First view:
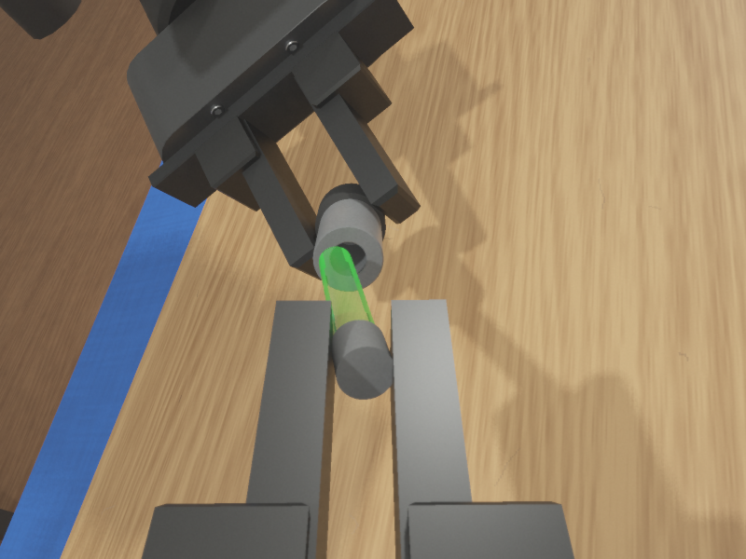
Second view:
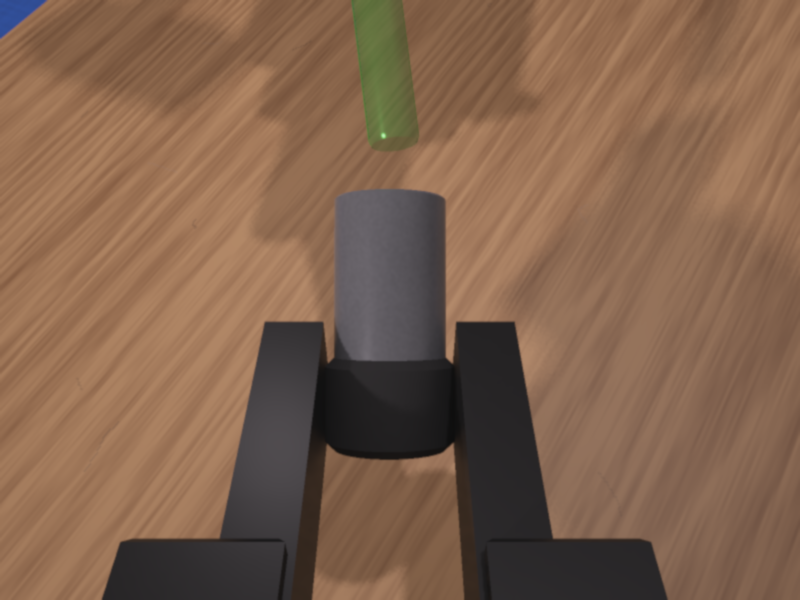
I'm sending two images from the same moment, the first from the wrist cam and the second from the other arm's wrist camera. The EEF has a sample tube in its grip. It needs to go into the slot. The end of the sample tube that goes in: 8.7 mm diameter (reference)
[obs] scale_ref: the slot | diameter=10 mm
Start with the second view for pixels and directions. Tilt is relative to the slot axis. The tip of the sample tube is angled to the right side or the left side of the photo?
It is angled to the right side.
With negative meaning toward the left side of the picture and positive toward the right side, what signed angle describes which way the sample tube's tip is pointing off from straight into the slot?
+7°
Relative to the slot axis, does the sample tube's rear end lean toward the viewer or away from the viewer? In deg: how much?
4° away
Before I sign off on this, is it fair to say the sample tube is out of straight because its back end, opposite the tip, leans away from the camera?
Yes
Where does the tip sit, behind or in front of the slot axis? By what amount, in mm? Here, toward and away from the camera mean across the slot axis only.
4.2 mm in front
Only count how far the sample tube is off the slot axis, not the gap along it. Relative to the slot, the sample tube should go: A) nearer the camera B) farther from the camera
B
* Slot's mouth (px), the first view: (348, 259)
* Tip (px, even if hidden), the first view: (335, 261)
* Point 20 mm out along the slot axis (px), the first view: (346, 288)
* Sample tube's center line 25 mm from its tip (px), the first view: (344, 297)
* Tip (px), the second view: (394, 144)
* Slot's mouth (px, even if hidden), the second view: (390, 198)
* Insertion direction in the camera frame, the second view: [0.00, 1.00, -0.02]
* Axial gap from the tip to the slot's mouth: 8.5 mm
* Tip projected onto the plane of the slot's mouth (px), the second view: (394, 194)
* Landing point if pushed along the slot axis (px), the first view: (336, 250)
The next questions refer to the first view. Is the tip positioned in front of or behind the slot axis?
In front
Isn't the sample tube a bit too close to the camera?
Yes
